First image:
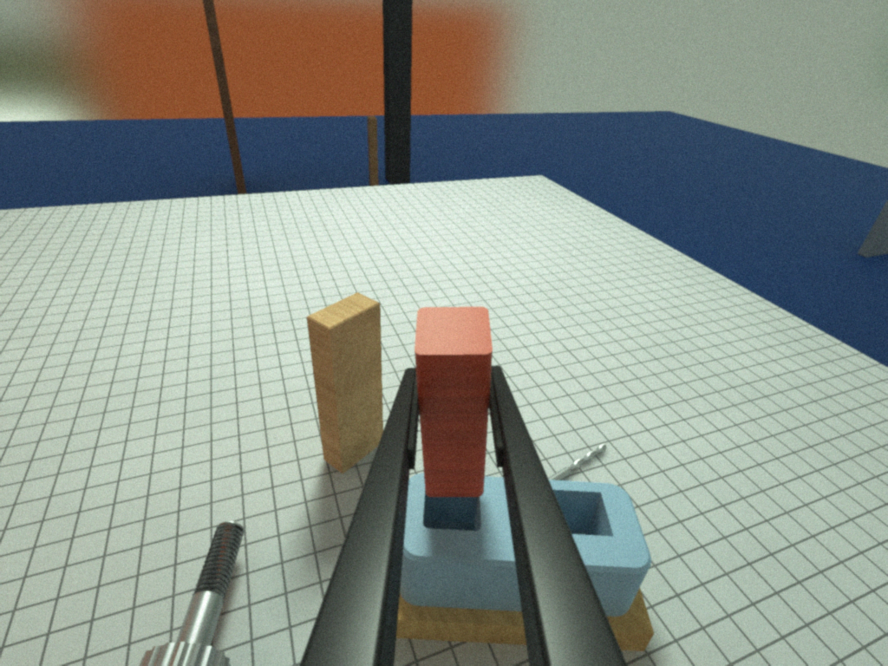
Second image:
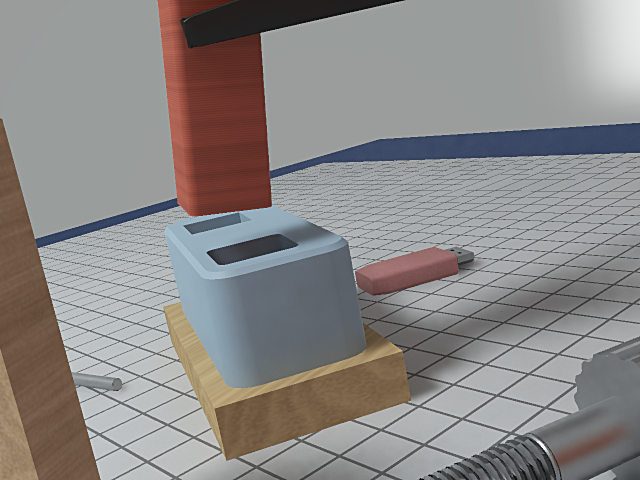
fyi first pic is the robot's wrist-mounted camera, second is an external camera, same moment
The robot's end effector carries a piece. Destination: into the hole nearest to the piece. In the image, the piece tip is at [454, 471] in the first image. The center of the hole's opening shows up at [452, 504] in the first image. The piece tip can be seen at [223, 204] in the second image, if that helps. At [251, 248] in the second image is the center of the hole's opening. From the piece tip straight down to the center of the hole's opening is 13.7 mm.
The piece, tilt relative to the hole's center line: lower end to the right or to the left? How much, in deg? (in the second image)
Left, 7 degrees

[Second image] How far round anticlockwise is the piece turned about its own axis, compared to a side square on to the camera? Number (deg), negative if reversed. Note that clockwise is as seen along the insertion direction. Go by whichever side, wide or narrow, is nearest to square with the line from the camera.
12

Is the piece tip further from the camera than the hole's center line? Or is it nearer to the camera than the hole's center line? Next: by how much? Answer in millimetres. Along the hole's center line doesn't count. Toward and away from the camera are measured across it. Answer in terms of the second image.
Nearer, 1 mm

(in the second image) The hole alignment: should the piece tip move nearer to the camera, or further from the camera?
Further

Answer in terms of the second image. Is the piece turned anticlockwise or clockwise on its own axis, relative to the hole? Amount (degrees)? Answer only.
Anticlockwise, 1 degree

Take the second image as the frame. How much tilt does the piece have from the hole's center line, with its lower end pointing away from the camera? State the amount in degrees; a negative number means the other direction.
3

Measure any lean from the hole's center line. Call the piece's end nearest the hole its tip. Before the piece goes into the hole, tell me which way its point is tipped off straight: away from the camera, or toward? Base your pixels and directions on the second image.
Away

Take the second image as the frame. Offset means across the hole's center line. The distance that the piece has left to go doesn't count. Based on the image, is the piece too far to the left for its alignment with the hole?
Yes

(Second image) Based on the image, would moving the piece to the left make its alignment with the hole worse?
Yes
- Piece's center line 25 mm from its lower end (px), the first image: [453, 430]
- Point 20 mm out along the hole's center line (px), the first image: [455, 470]
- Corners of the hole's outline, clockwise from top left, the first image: [425, 480], [479, 483], [481, 531], [422, 528]
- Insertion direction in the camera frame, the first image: [-0.05, 0.83, 0.55]
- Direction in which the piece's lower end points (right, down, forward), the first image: [0.02, 0.76, 0.64]
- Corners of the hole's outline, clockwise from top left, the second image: [204, 251], [278, 233], [300, 245], [219, 266]
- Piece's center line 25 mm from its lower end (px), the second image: [215, 110]
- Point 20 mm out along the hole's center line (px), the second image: [236, 177]
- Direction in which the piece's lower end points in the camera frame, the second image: [0.05, 0.97, 0.25]
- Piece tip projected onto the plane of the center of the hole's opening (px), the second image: [234, 253]
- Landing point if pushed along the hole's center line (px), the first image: [452, 494]

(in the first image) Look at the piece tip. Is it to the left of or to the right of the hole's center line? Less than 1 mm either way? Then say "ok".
ok

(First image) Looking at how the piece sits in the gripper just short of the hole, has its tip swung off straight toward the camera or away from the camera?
Its tip has swung 7° away from the camera.

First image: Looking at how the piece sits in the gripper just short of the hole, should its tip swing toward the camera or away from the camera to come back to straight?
Its tip should swing 7° toward the camera.
